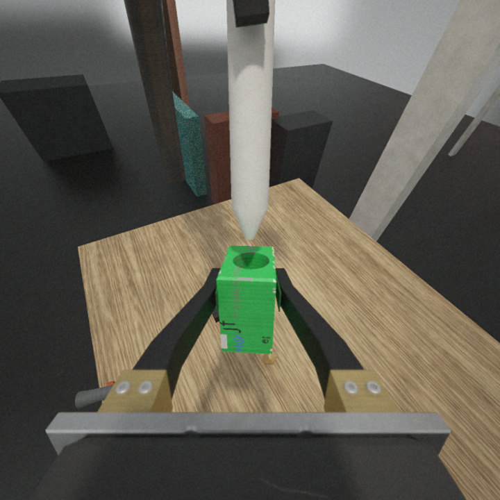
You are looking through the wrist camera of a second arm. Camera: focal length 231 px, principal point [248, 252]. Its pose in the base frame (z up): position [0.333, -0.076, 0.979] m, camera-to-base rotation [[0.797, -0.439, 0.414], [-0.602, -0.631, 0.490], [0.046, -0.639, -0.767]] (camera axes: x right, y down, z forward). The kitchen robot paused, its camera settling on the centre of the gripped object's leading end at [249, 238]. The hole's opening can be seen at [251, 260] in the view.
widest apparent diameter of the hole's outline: 37 px
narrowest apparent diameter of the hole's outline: 17 px
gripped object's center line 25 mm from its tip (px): [250, 201]
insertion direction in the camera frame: [0.00, 0.90, 0.43]
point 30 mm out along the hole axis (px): [251, 220]
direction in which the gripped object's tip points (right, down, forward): [0.00, 0.93, 0.38]
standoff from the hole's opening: 18 mm
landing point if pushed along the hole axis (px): [249, 261]
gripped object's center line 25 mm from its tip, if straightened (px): [249, 202]
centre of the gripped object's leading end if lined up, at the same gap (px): [251, 237]
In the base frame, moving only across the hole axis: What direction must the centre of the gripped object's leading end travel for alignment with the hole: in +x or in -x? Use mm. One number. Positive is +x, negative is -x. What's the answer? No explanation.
+2
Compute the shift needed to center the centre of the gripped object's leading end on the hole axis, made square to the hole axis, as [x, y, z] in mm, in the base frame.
[1.8, 0.9, -0.8]
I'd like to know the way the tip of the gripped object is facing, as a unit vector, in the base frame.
[-0.25, -0.40, -0.88]
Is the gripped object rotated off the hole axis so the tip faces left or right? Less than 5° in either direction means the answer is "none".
none
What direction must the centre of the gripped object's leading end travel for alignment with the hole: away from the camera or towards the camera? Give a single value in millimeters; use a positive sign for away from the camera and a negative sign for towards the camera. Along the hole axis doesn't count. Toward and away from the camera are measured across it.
+2
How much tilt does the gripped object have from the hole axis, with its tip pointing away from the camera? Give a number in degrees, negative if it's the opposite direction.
-3
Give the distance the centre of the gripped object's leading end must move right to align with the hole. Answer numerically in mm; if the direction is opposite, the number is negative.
+1
